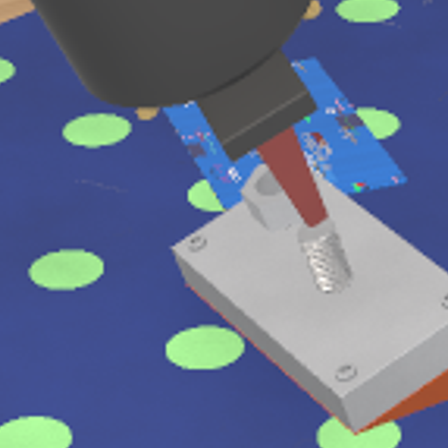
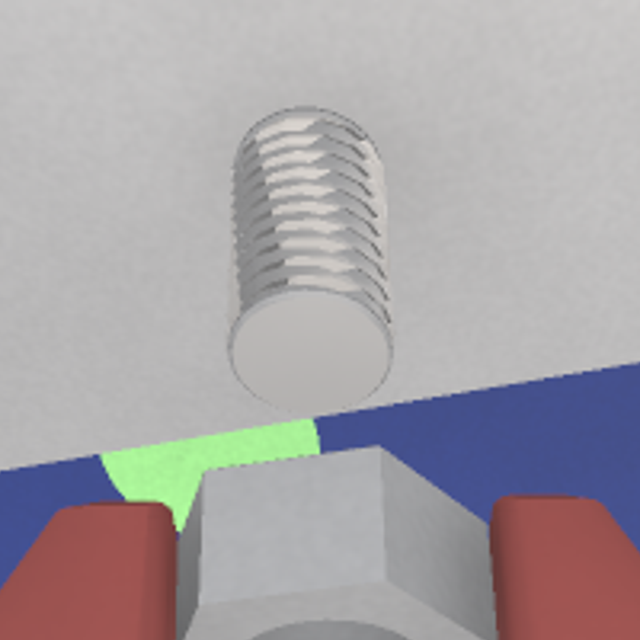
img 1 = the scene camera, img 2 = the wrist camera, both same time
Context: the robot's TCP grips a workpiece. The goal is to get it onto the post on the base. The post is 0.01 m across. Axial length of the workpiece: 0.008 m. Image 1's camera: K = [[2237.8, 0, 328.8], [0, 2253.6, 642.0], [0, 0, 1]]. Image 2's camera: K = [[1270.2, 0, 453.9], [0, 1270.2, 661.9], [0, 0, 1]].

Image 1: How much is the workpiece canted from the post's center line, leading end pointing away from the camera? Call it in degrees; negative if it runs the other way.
0

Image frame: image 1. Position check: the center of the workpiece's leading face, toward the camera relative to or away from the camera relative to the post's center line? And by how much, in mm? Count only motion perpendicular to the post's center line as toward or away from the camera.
1 mm toward

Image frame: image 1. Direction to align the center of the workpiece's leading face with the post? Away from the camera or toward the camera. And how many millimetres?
1 mm away

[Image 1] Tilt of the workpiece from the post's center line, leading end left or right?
Right

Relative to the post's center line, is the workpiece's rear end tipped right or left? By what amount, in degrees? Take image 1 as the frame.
3° left

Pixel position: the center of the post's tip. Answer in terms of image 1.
[315, 228]

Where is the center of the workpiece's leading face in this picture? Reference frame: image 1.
[288, 206]

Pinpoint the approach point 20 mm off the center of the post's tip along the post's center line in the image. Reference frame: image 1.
[291, 166]

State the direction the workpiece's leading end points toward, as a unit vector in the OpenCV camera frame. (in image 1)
[0.34, 0.60, 0.73]

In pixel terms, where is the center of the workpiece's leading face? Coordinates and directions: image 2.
[326, 541]

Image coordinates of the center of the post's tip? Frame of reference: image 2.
[311, 358]

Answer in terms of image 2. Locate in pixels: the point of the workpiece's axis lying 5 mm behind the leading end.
[327, 615]

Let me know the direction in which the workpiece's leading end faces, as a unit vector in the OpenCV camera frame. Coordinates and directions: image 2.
[-0.06, -0.87, 0.49]

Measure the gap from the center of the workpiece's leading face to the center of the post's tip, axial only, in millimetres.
10

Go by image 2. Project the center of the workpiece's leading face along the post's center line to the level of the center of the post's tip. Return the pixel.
[323, 412]

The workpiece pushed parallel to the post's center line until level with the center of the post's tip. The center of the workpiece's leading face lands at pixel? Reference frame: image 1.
[300, 237]

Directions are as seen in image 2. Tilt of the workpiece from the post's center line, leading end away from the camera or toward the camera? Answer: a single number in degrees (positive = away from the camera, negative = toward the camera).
-3

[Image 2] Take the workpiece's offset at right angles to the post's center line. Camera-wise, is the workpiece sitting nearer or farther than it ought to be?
farther

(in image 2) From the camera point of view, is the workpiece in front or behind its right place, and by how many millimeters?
Behind, 4 mm
